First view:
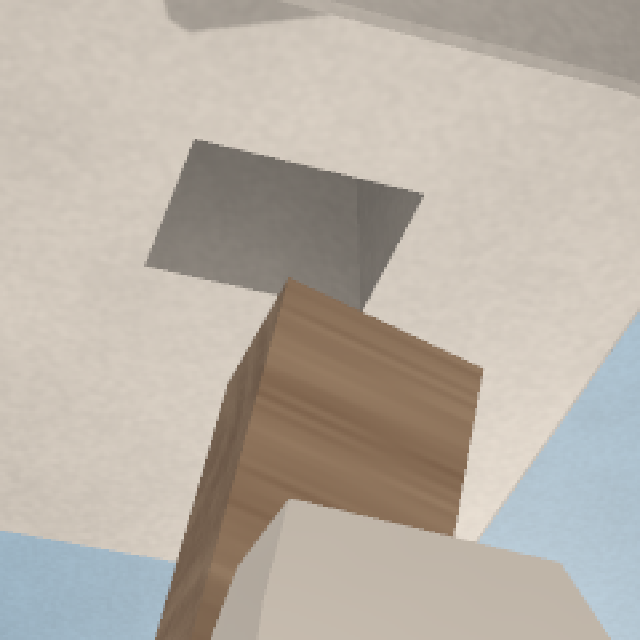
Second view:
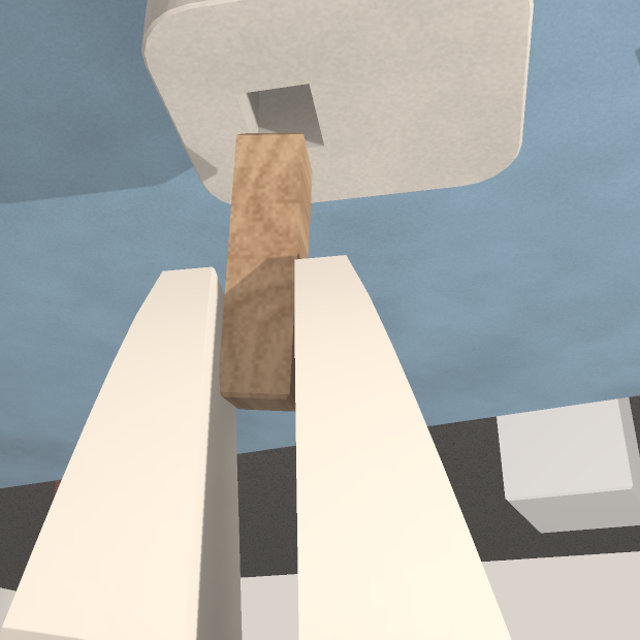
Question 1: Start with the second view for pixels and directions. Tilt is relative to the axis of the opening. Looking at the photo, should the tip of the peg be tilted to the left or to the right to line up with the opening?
To the left.

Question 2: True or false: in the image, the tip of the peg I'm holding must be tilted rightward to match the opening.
False

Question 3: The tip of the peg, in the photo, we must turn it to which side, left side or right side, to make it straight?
left

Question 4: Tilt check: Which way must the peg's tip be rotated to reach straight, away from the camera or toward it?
The tip must be rotated 13° away from the camera.

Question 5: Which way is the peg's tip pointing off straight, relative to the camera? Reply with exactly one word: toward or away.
toward

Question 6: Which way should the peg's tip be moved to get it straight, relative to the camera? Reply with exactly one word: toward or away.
away

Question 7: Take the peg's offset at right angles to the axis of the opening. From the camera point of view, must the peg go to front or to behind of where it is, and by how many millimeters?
To behind, 4.5 mm

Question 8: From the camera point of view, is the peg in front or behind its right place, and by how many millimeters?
In front, 4.5 mm

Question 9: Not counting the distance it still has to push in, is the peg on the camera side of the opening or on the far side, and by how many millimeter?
On the camera side, 4.5 mm.

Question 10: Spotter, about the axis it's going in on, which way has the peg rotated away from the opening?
Clockwise

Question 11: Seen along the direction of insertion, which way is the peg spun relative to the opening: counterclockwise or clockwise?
It's spun clockwise.

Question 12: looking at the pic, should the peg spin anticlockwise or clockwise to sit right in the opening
anticlockwise

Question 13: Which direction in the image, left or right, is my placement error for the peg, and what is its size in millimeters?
Left, 0.7 mm

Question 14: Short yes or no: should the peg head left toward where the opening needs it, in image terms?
No

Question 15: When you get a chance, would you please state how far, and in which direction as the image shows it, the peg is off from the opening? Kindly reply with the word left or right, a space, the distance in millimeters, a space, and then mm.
left 0.7 mm
